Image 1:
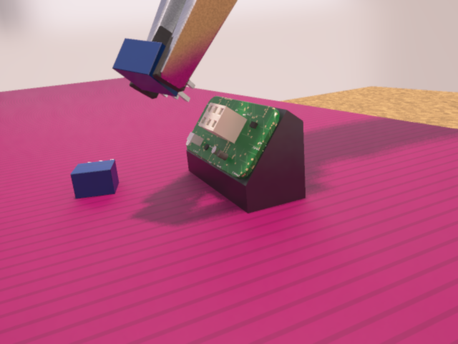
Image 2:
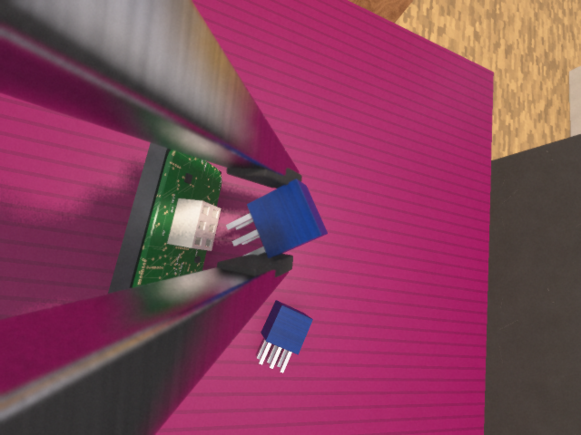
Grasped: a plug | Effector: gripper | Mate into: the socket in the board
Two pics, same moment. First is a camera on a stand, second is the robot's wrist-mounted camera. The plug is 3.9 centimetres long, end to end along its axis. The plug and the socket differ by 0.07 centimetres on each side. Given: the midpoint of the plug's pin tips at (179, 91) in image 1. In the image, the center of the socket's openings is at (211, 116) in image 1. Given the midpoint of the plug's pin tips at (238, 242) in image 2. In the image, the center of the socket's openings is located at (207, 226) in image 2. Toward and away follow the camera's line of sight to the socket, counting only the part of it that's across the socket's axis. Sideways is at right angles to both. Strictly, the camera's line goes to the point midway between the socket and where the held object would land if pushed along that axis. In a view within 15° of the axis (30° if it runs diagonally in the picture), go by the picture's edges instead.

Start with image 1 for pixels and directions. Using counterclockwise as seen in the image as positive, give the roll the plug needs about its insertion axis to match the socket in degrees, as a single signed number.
-11.0
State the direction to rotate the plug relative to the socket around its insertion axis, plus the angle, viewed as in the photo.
clockwise, 11.0°
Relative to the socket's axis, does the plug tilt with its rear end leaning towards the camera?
yes
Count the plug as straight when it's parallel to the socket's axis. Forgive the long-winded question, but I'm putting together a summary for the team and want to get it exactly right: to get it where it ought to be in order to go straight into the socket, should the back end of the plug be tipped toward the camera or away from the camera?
Away
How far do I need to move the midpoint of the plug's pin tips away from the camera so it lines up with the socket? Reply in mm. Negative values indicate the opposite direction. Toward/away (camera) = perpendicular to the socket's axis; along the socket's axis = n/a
-5.9
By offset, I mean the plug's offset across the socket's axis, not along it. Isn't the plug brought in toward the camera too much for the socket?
No
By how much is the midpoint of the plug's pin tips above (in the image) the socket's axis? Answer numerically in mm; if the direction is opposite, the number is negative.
2.8
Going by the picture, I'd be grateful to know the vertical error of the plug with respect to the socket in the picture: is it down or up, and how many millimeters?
Up, 2.8 mm
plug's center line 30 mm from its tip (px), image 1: (147, 64)
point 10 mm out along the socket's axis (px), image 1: (197, 107)
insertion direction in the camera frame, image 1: [0.78, 0.41, 0.48]
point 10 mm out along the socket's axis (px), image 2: (223, 229)
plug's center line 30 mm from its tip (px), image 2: (294, 216)
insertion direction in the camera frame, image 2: [-0.93, -0.11, 0.35]
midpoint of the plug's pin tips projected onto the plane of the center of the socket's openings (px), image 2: (200, 236)
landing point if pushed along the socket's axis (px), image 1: (210, 110)
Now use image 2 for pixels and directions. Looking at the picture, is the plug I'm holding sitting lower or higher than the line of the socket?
lower
